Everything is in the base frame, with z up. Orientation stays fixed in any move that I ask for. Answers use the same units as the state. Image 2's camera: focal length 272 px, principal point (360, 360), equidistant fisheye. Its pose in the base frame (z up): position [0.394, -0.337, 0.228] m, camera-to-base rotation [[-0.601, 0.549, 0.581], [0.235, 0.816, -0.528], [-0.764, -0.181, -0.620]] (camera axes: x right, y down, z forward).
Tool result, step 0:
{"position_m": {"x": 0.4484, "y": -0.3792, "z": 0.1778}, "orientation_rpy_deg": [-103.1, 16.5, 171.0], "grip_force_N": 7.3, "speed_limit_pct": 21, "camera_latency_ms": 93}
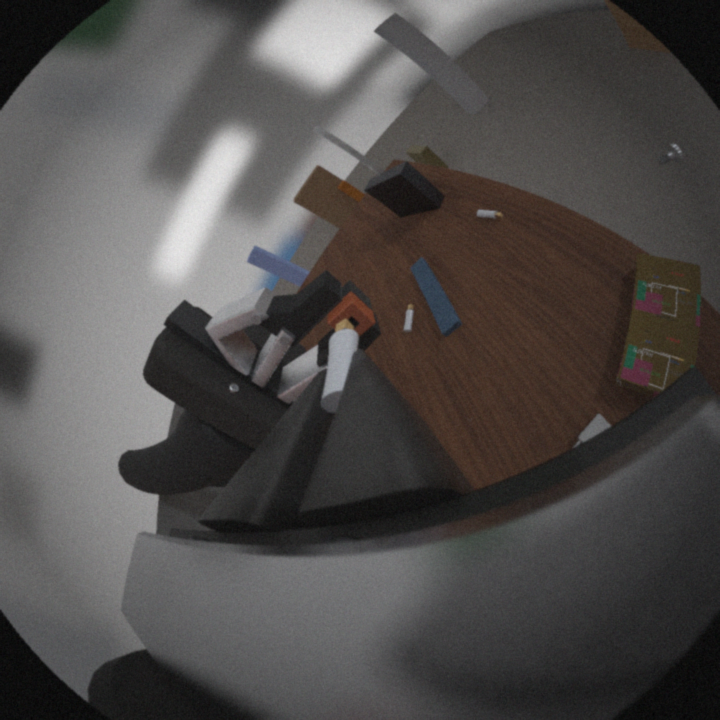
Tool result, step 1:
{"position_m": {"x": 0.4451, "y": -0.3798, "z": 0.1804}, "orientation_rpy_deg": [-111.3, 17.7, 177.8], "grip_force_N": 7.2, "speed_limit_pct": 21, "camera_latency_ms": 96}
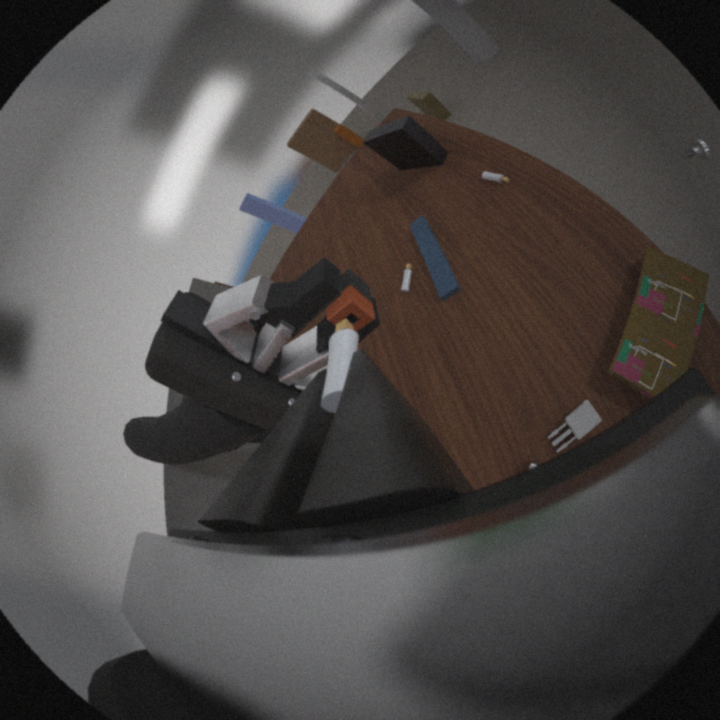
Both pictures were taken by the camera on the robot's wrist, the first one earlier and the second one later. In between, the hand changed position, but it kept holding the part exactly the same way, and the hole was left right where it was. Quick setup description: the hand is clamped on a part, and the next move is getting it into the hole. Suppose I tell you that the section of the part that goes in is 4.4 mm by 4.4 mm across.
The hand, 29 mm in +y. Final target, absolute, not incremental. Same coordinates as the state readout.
{"x": 0.4451, "y": -0.3508, "z": 0.1804}

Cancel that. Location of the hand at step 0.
{"x": 0.4484, "y": -0.3792, "z": 0.1778}
